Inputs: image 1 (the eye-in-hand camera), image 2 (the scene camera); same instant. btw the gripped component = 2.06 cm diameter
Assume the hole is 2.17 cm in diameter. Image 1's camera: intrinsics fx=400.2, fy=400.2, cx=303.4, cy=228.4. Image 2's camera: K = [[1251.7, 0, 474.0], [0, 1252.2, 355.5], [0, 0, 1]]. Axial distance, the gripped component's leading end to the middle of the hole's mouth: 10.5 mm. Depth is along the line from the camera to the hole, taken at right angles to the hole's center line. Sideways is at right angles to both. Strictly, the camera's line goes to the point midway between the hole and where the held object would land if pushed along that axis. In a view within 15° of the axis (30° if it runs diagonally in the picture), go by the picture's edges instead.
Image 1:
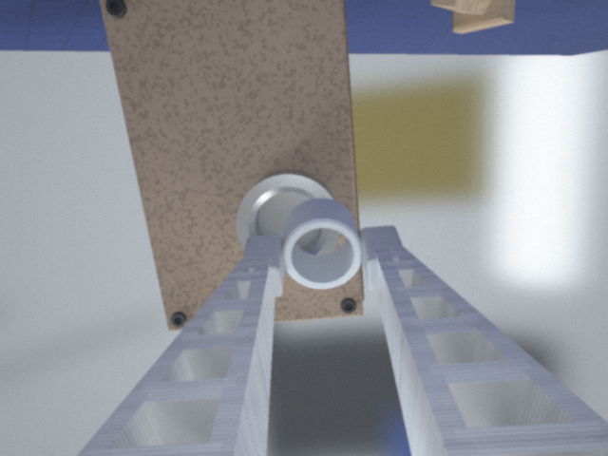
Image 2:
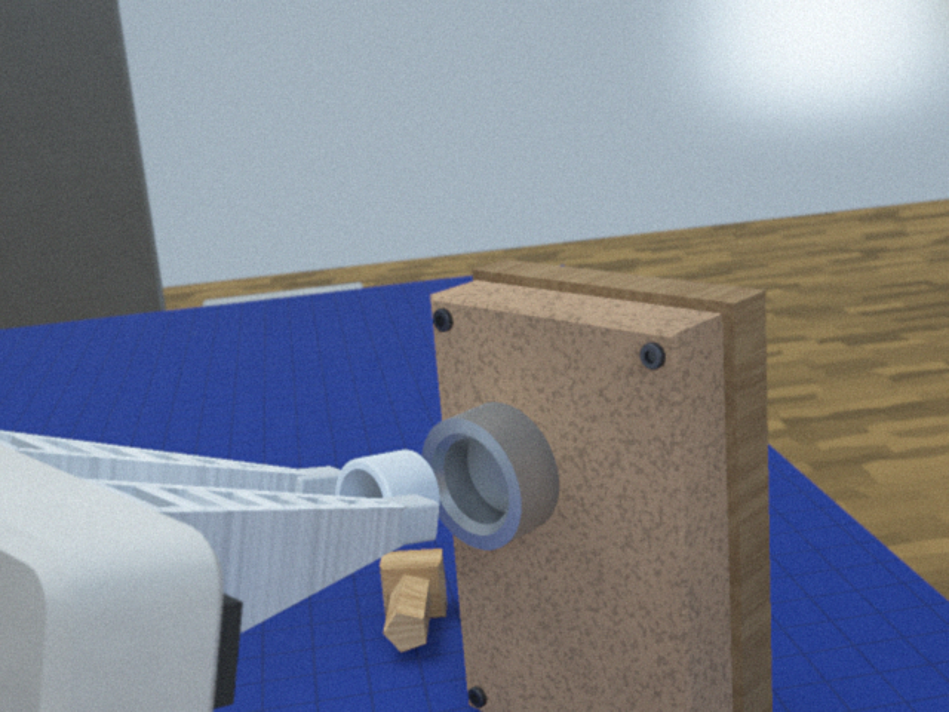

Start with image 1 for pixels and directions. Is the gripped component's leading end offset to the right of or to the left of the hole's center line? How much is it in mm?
9.8 mm right
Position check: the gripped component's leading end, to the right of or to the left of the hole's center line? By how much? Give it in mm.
9.8 mm right
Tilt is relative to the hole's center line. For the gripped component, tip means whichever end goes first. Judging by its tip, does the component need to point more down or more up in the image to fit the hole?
down
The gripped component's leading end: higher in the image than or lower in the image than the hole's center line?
higher
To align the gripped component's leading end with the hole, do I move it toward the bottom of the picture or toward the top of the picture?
down
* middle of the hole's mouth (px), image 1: [288, 226]
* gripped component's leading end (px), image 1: [320, 231]
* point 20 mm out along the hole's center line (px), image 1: [284, 246]
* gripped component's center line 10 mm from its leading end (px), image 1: [321, 247]
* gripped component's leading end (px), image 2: [409, 492]
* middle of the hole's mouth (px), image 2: [469, 484]
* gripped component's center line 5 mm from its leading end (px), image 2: [394, 496]
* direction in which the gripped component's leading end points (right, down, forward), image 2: [0.70, -0.09, 0.71]
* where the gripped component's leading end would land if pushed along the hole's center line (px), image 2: [441, 478]
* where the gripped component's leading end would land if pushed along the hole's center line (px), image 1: [319, 222]
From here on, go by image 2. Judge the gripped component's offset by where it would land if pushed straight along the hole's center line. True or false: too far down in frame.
False
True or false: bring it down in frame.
True
